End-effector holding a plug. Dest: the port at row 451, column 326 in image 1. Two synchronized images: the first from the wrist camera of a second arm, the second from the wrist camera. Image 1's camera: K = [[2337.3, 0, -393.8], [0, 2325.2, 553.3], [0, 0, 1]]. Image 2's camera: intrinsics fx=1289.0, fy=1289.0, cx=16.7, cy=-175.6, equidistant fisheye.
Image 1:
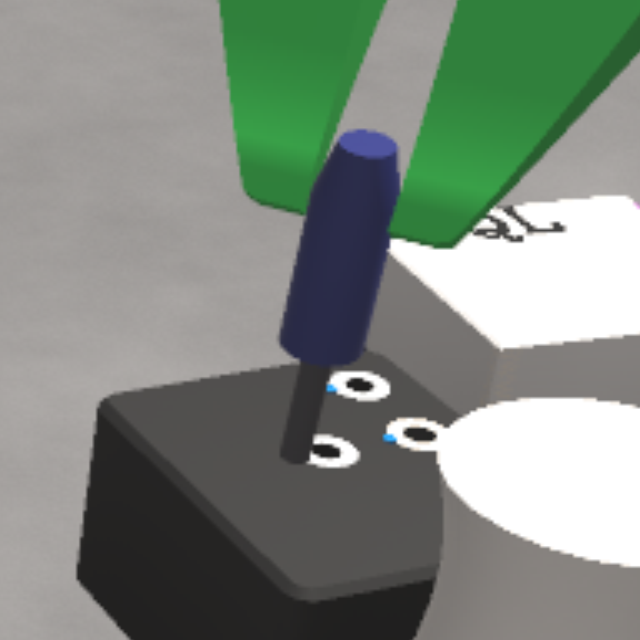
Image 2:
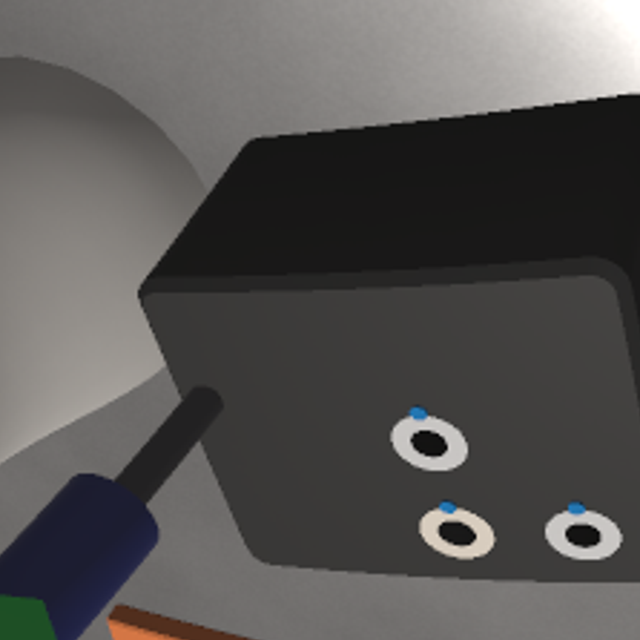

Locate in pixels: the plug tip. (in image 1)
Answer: (293, 458)
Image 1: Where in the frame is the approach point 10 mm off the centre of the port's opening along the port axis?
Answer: (338, 389)
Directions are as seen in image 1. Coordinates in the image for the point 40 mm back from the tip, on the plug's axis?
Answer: (356, 190)
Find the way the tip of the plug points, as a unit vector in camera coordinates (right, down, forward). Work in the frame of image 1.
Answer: [-0.01, 0.78, 0.62]
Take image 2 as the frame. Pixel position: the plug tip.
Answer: (209, 396)
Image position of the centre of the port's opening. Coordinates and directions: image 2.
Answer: (429, 443)
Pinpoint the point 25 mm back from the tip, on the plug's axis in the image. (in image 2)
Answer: (70, 561)
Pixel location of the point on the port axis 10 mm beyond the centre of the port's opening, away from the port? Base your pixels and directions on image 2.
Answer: (400, 508)
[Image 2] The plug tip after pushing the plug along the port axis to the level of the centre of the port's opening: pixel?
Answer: (253, 328)
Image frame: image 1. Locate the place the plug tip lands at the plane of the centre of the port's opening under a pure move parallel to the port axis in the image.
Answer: (280, 531)
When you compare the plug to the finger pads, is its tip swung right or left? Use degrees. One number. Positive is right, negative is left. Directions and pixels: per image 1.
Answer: 0
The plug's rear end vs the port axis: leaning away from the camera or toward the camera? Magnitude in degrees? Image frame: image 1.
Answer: Toward, 5 degrees
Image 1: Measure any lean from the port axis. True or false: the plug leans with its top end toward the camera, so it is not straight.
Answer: True
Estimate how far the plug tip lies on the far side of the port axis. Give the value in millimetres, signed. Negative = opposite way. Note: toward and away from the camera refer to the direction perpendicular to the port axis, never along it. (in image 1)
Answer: -23.6
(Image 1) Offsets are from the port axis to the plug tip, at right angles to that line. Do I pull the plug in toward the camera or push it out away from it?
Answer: Push it out away from the camera, 23.6 mm.
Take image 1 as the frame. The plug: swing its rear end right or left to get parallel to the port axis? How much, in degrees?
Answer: Left, 2 degrees
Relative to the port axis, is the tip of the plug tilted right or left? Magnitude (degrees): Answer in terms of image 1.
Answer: Left, 2 degrees
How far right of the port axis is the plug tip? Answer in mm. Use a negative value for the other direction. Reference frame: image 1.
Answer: -4.0
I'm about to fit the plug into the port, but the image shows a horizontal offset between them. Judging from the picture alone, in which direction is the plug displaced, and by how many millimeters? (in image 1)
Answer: Left, 4.0 mm.
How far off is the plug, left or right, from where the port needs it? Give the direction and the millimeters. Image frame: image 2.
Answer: 23.4 mm left
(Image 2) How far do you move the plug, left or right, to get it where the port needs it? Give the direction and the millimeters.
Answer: 23.4 mm right
